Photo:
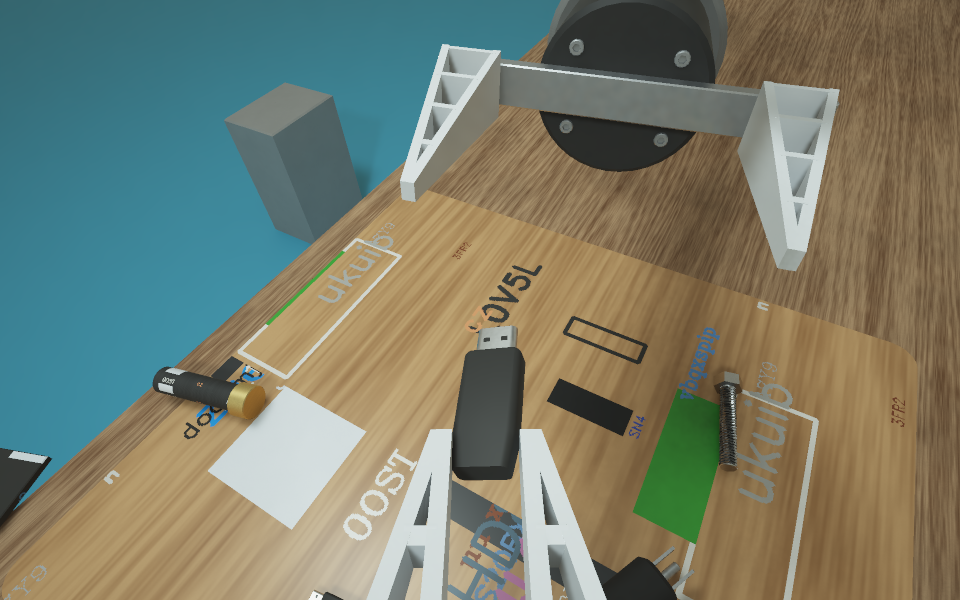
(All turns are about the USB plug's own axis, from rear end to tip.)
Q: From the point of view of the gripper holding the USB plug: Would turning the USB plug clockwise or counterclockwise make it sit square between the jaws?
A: clockwise
